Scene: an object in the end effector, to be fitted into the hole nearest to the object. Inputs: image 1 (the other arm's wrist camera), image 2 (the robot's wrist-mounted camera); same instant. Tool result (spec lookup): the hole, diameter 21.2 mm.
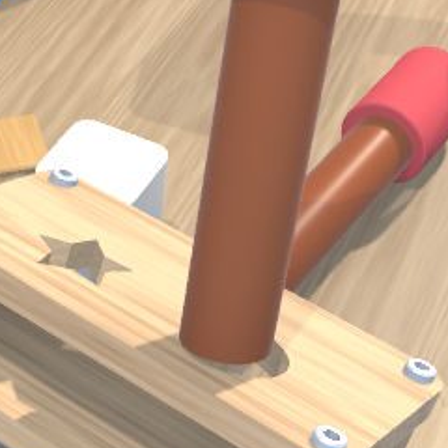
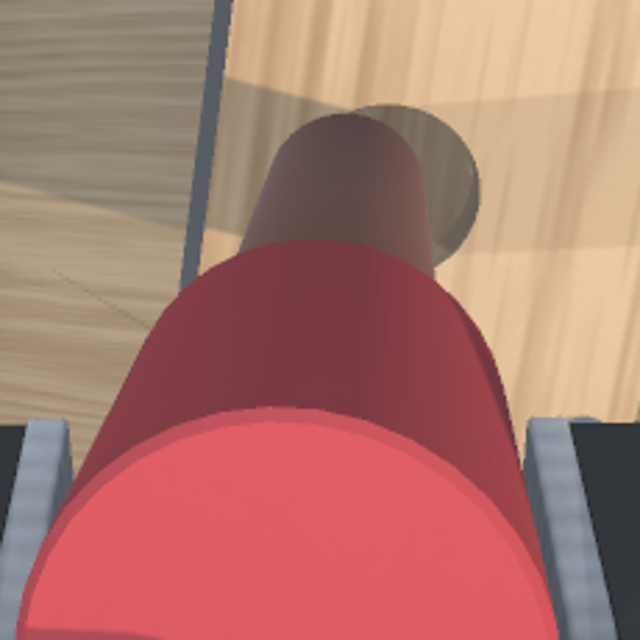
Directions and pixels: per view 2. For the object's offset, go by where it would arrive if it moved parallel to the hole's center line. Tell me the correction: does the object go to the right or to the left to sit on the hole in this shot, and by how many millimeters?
To the right, 4.4 millimeters
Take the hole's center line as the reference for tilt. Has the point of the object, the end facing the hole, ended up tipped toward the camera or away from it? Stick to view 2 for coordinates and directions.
Away from it
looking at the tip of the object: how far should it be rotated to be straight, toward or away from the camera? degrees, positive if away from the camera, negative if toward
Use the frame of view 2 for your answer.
-9°
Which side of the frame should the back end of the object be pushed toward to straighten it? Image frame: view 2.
Right
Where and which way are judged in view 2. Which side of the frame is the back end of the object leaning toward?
Left
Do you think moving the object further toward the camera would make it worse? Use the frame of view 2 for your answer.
Yes
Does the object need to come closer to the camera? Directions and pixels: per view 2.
No.
